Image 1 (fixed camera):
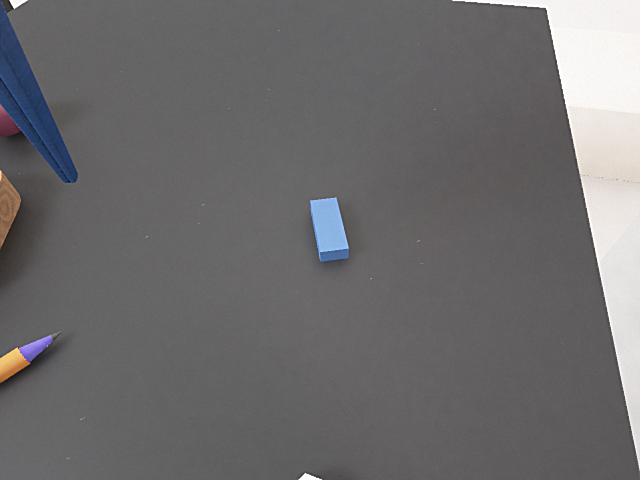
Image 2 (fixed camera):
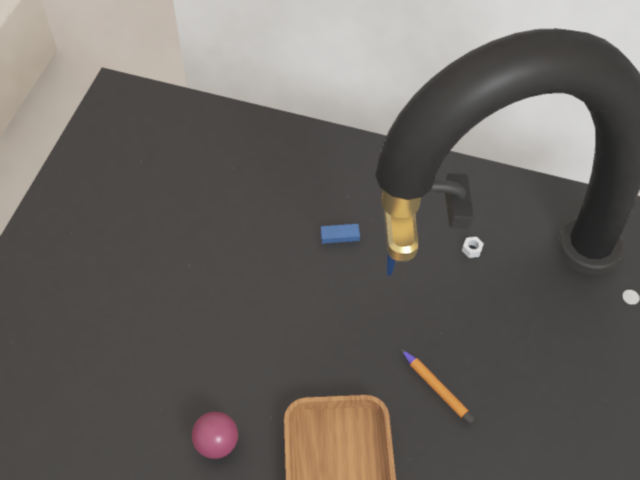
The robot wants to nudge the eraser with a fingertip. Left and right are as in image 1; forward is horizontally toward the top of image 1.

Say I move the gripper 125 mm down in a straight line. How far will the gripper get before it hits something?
About 120 mm
